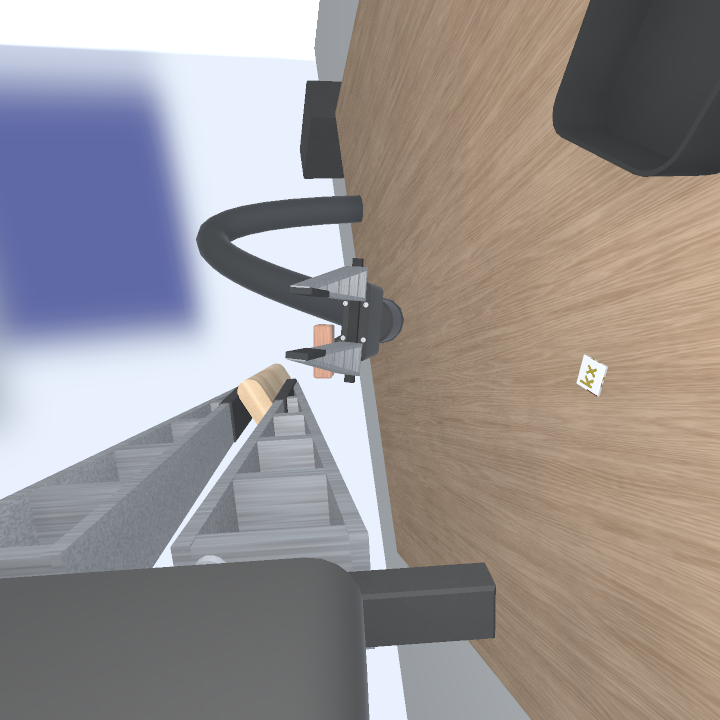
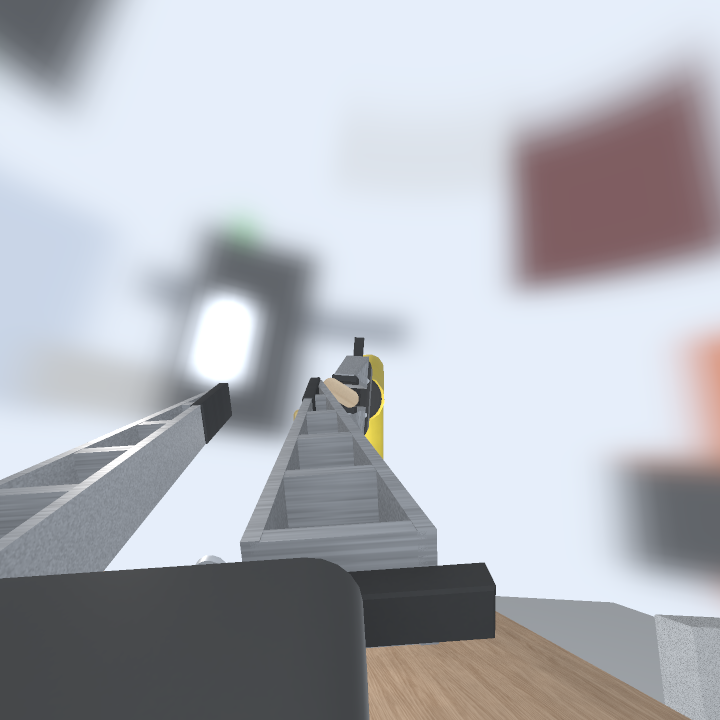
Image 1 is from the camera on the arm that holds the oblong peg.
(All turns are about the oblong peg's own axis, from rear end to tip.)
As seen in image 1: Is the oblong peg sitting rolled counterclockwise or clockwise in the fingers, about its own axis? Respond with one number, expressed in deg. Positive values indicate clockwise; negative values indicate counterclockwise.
-28
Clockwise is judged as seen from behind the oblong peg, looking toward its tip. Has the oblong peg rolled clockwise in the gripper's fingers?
No
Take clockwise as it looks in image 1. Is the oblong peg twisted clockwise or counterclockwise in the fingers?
Counterclockwise
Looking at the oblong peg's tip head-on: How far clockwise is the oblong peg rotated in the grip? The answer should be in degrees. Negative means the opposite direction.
28
